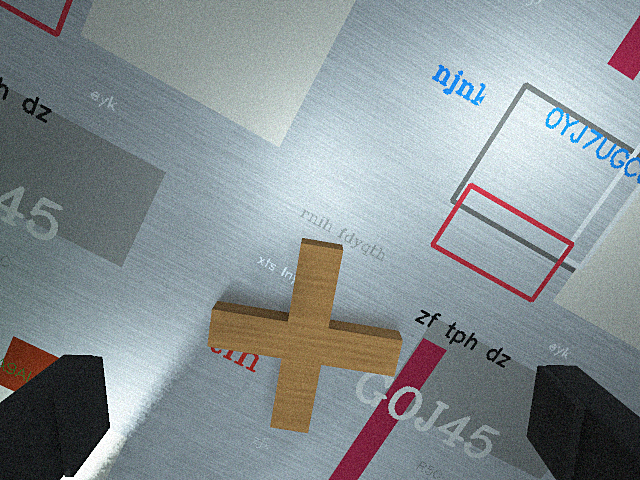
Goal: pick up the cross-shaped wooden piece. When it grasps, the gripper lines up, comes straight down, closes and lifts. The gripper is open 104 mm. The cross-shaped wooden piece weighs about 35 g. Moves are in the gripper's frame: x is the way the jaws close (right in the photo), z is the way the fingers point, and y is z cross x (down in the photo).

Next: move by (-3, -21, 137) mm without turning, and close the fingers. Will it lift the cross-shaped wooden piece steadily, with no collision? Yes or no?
No

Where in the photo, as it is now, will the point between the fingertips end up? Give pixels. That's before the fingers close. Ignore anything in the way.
(316, 214)
